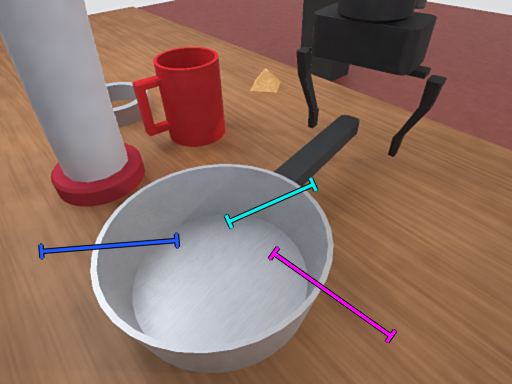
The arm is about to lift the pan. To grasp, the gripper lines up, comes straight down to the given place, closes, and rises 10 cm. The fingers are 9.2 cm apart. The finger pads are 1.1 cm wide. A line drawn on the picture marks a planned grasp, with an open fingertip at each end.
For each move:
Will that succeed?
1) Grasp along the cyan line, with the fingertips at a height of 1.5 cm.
No.
